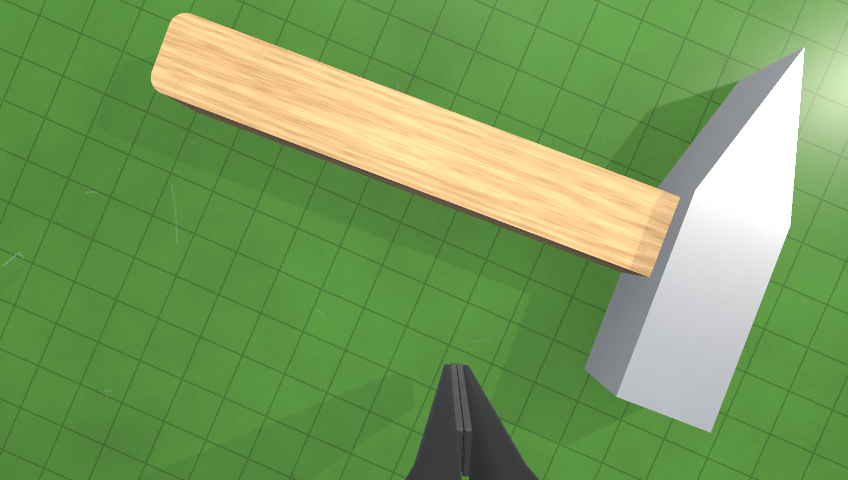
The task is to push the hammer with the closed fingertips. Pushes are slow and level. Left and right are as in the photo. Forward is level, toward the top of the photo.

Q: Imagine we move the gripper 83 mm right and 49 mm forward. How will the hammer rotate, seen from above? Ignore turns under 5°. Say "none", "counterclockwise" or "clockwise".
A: none
